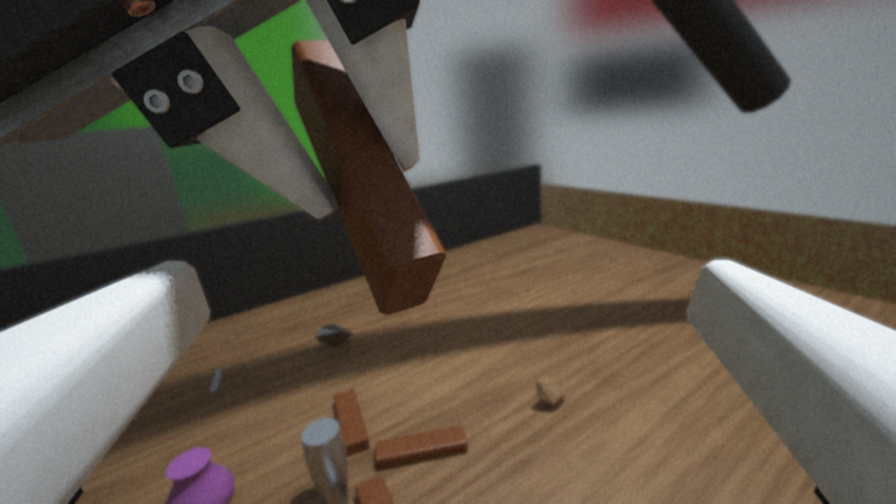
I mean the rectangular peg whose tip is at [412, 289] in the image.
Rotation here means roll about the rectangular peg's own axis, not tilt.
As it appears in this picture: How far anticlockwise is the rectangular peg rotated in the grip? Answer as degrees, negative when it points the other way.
-31
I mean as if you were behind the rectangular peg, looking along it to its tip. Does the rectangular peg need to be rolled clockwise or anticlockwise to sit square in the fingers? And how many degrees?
Clockwise, 31 degrees
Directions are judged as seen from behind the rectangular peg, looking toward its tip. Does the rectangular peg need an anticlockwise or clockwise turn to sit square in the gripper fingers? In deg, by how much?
Clockwise, 31 degrees
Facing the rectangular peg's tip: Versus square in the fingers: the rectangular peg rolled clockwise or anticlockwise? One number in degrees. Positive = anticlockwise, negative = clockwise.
-31
